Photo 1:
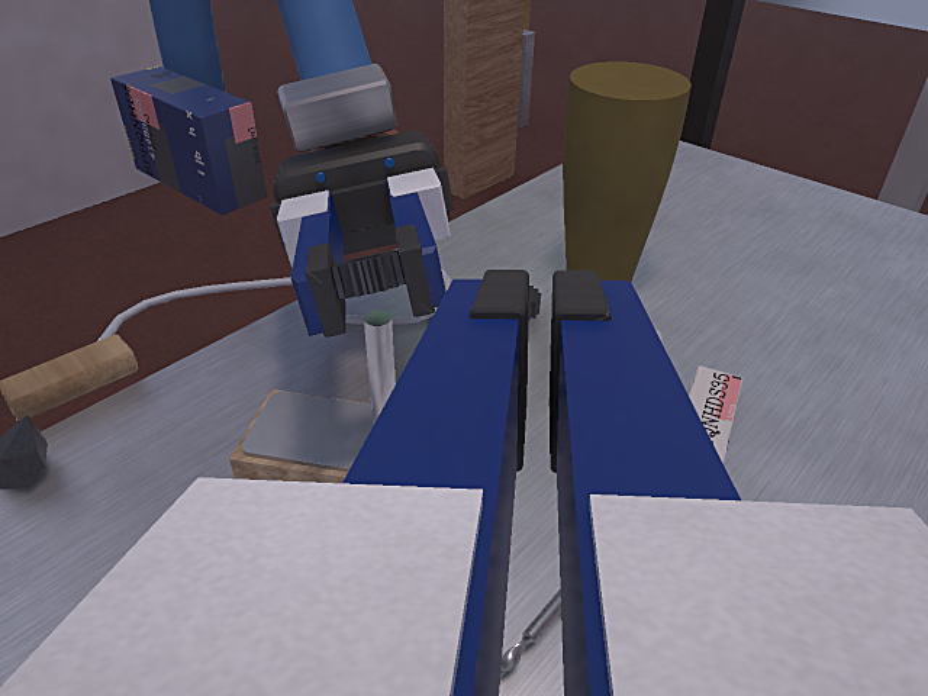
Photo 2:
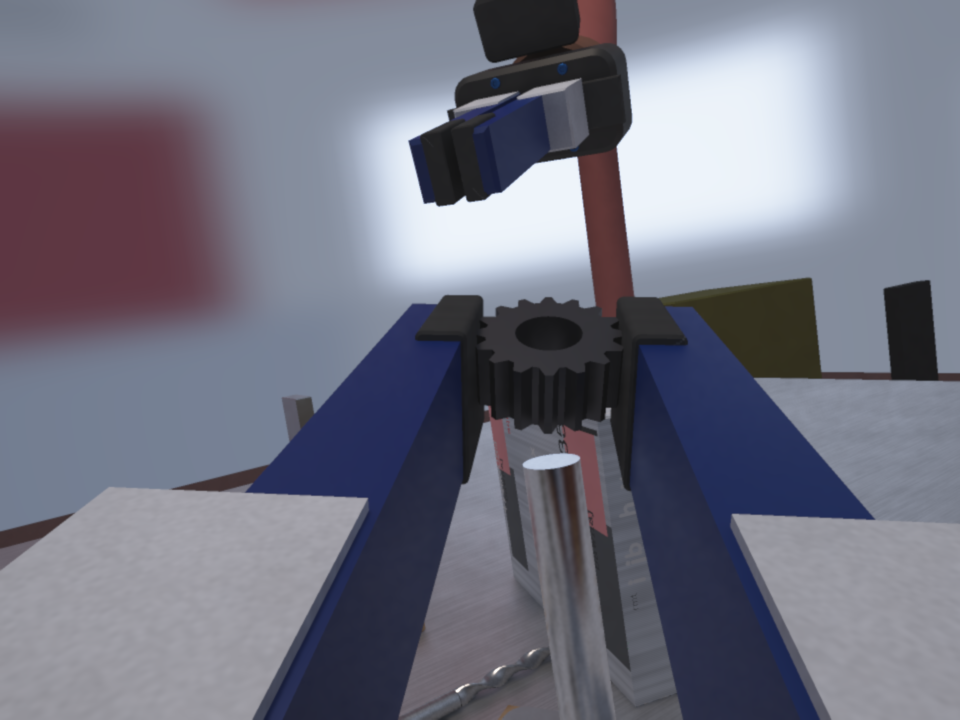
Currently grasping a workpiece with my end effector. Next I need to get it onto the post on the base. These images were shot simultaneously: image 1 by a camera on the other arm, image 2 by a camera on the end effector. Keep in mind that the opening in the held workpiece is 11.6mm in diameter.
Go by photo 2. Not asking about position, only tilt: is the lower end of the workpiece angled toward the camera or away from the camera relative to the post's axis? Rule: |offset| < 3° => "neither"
away
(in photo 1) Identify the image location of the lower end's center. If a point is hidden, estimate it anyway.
(372,289)
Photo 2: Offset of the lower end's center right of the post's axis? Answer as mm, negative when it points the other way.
1.2
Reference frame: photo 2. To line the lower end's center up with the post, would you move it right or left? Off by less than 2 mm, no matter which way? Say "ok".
ok
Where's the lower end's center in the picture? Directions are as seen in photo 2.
(547,388)
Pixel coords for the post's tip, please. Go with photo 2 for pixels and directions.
(551,461)
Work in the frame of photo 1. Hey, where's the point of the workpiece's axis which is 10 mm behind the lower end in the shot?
(366,263)
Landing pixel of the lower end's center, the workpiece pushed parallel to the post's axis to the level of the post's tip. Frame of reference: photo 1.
(374,319)
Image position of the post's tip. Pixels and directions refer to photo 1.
(377,317)
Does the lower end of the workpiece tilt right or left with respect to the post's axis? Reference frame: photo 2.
left
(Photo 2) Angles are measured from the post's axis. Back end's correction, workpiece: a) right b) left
b
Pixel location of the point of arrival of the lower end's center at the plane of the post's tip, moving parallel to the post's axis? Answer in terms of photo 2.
(557,459)
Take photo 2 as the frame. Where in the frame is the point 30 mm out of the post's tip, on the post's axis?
(528,298)
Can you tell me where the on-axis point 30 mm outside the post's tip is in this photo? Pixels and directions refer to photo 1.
(372,248)
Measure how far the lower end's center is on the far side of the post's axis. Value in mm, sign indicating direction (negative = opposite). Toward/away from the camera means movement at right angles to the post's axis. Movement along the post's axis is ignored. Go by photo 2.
0.8
